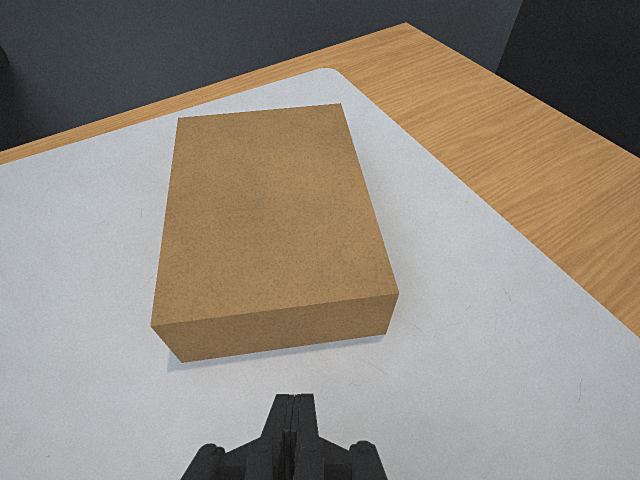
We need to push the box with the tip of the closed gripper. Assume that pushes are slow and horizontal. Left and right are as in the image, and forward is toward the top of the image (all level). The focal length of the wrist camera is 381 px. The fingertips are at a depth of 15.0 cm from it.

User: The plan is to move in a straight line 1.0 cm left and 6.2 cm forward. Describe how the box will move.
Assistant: It slides along with almost no turn.

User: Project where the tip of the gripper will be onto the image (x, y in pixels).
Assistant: (280, 282)

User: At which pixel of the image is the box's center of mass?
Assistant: (272, 215)

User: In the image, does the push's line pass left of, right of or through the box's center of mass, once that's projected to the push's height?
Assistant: Through it

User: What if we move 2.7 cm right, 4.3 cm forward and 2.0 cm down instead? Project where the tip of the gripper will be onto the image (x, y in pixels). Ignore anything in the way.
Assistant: (355, 335)

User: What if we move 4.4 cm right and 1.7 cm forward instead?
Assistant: (402, 375)
